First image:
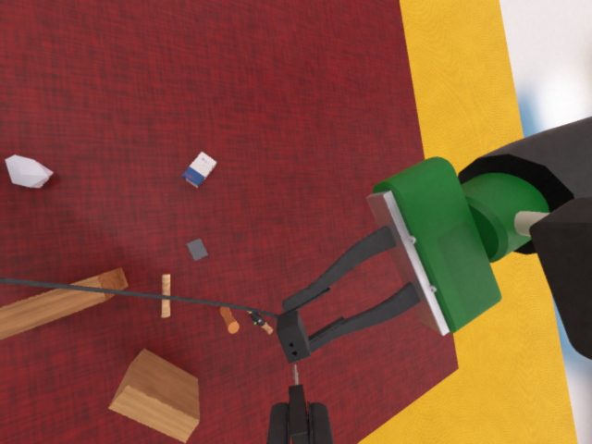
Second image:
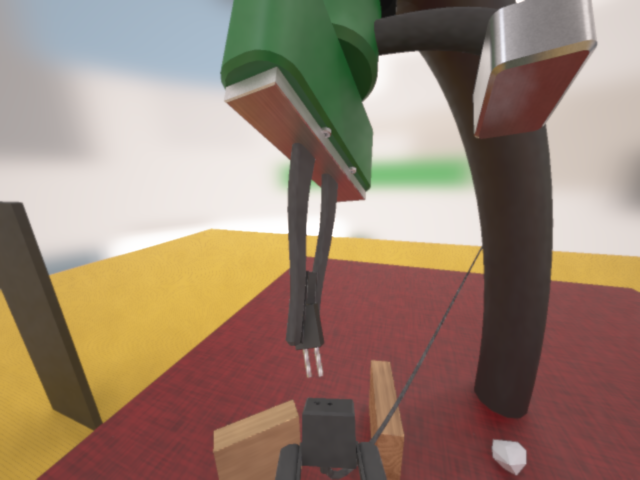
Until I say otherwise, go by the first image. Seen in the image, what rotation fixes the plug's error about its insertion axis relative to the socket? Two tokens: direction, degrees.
anticlockwise 12

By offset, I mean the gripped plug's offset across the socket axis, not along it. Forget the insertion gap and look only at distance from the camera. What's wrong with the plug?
Too far from the camera.

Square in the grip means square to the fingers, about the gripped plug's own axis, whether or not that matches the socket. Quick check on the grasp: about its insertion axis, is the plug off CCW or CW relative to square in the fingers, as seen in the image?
CCW

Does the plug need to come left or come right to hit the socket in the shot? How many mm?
Left, 1 mm

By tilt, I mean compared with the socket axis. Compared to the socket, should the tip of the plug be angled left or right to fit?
Right.

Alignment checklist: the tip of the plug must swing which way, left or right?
right

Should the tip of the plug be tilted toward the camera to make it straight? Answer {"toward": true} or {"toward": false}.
{"toward": false}
